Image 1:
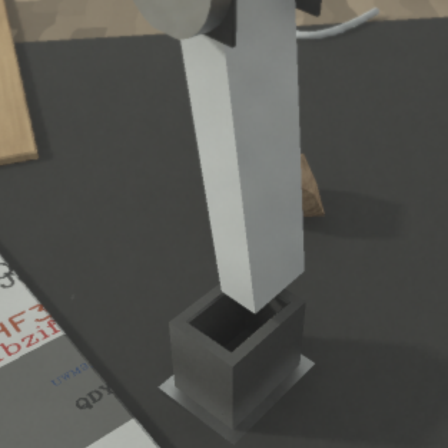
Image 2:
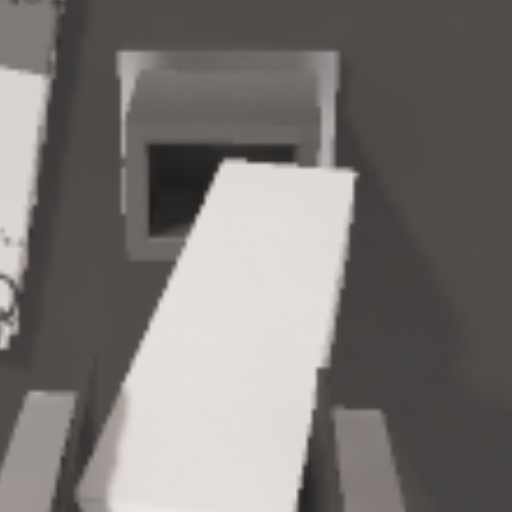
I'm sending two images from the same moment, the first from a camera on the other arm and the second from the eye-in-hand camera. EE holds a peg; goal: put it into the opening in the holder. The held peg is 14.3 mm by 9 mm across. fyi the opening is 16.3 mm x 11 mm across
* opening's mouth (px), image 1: (239, 311)
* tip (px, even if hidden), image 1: (263, 283)
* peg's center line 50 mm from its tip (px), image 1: (241, 51)
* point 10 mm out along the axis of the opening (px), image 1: (239, 273)
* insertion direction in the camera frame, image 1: [-0.07, 0.77, 0.64]
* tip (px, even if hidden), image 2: (286, 202)
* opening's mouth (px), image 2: (221, 194)
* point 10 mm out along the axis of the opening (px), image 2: (217, 229)
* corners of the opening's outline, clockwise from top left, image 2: (147, 146), (296, 147), (292, 241), (149, 239)
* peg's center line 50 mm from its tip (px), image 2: (223, 418)
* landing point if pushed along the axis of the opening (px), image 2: (286, 195)
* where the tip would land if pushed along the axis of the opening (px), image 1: (263, 291)
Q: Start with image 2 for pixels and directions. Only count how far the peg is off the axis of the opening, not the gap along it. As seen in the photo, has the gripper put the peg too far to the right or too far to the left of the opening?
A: It has put it too far to the right.
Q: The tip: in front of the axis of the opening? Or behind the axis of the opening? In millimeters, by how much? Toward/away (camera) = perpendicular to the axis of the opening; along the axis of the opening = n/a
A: in front, 0.2 mm
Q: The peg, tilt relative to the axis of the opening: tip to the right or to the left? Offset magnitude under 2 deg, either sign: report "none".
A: right
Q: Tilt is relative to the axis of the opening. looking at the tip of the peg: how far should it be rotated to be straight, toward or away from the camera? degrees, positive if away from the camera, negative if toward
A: -2°
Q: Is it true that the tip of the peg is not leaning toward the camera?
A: Yes
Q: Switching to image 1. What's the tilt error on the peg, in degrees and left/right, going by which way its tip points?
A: 5° right
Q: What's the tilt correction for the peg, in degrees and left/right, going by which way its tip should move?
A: 5° left
